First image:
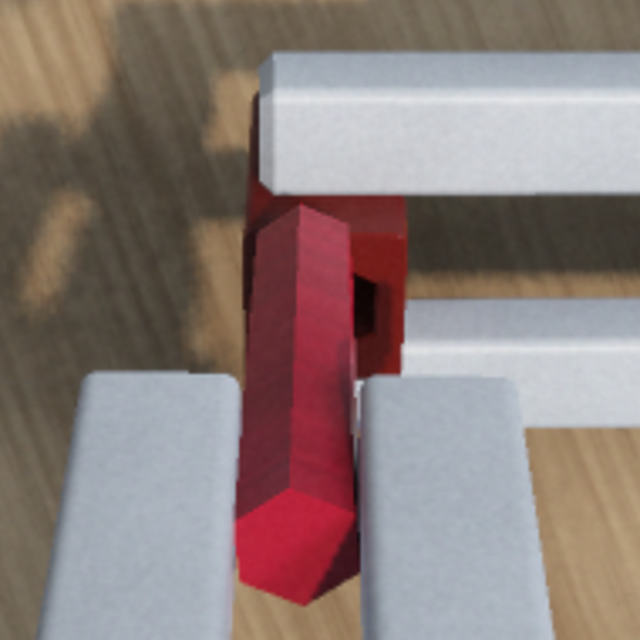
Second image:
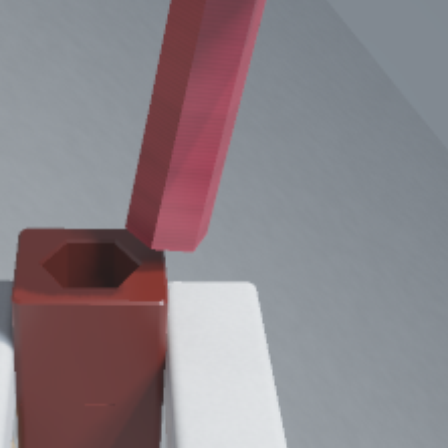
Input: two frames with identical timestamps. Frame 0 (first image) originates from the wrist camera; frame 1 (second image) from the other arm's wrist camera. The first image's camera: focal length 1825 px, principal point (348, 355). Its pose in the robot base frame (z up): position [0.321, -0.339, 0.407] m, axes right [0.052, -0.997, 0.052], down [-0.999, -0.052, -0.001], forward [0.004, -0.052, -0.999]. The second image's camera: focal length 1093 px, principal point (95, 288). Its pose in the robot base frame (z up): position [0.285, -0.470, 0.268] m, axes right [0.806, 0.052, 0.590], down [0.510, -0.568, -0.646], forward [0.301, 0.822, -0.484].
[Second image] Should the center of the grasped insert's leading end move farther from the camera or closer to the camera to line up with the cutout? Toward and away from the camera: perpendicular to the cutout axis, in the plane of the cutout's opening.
Closer
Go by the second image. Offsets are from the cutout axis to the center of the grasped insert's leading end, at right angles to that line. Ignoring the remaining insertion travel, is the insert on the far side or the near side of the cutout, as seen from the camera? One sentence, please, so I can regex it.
It is on the far side.
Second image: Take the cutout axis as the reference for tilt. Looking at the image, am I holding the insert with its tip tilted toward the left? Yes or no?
Yes
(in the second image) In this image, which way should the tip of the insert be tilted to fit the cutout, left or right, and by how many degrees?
Right, 9 degrees
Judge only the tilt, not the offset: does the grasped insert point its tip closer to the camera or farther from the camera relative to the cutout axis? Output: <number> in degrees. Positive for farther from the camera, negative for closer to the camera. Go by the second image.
-1
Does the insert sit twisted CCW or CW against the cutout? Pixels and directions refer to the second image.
It sits twisted 7° CCW.
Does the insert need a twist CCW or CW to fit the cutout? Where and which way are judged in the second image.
It needs a 7° twist CW.
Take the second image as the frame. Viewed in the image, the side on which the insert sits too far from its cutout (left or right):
Right
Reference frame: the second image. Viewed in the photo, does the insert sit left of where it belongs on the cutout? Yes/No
No
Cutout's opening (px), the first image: (324, 310)
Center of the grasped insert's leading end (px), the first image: (305, 252)
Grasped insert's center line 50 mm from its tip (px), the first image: (298, 491)
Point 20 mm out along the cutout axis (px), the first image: (324, 416)
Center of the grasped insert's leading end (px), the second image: (166, 230)
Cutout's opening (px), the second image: (90, 262)
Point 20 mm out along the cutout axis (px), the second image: (91, 129)
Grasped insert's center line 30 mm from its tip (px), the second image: (214, 19)
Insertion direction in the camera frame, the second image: [-0.01, 0.82, 0.57]
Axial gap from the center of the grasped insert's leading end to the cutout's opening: 3.8 mm
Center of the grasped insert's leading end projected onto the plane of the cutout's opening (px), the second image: (164, 254)
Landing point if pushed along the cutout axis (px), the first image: (305, 234)
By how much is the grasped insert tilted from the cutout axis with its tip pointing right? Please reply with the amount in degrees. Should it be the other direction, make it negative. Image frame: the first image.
0
